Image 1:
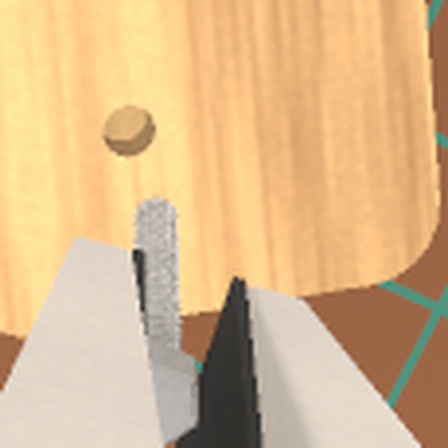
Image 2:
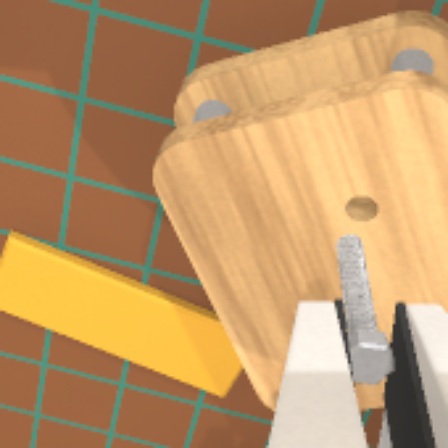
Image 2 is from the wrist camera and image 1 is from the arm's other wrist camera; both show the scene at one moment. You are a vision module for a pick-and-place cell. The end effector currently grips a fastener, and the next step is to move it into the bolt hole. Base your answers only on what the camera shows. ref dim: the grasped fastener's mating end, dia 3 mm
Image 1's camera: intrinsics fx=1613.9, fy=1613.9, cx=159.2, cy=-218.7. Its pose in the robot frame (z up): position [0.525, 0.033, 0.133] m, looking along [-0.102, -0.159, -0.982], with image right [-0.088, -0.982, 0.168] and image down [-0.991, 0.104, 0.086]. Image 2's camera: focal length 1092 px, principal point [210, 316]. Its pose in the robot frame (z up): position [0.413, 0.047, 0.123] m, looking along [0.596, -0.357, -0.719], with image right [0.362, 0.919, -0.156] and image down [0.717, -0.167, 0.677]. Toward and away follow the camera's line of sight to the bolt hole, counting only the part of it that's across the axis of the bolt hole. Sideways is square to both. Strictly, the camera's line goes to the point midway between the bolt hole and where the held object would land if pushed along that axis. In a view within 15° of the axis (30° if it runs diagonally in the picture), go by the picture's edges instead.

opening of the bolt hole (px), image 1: [129, 131]
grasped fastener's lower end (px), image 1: [156, 216]
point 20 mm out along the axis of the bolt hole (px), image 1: [177, 228]
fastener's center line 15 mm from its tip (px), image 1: [155, 335]
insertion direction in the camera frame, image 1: [-0.17, -0.09, 0.98]
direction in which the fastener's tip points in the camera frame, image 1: [0.00, -0.20, 0.98]
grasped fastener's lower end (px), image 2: [349, 245]
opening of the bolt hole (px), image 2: [361, 209]
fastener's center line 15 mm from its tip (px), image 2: [361, 321]
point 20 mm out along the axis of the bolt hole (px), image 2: [351, 323]
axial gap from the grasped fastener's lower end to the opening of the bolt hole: 10 mm
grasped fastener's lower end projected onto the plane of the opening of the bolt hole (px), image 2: [354, 190]
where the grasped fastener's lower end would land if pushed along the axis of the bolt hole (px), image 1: [133, 168]
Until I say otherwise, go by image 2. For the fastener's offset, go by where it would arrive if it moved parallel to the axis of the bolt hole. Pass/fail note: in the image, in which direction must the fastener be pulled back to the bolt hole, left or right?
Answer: Right
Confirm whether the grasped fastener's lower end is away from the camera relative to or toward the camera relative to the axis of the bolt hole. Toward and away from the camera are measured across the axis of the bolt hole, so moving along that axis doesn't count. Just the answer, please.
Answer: toward
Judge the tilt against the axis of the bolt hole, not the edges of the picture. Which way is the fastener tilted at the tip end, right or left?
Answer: Left
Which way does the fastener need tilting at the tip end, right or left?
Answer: Right
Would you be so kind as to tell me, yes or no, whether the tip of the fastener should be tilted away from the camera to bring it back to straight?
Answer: No
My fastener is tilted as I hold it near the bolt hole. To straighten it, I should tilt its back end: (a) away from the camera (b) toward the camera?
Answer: a
